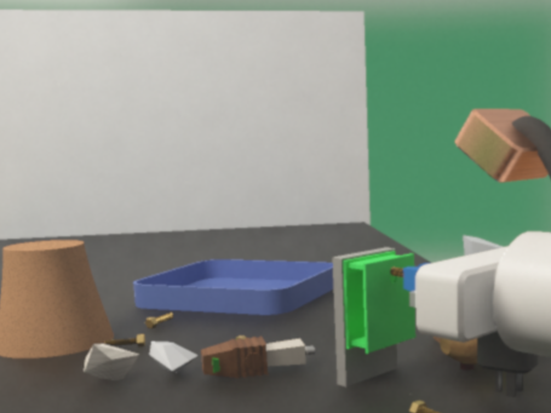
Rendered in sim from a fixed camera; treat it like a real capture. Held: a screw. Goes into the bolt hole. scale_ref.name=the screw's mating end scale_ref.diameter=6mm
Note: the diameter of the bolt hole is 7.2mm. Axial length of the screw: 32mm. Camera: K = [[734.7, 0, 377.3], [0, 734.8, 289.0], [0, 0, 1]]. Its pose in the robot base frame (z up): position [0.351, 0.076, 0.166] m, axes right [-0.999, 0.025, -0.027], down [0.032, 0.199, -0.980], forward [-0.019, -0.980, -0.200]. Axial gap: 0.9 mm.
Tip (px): (393, 271)
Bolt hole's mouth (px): (393, 278)
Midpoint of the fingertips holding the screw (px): (413, 275)
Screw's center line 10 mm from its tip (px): (402, 273)
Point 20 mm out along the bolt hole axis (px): (416, 281)
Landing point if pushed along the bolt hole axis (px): (392, 271)
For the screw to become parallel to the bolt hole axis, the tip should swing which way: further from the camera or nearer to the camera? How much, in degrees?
Unclear from this view: somewhere between 20° nearer and 9° further. A closer look or another angle would help.
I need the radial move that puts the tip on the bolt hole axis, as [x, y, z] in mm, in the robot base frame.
[-1.0, -1.0, -4.9]
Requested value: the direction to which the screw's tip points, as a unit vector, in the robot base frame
[0.62, -0.79, 0.00]
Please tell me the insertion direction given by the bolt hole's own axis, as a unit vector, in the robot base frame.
[0.71, -0.70, 0.00]
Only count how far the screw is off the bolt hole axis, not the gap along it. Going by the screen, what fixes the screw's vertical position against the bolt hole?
Bring it lower
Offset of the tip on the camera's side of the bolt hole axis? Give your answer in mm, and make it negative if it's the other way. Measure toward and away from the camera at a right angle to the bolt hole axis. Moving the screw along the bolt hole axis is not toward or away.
3
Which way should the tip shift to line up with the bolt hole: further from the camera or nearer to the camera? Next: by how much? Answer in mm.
Further, 3 mm
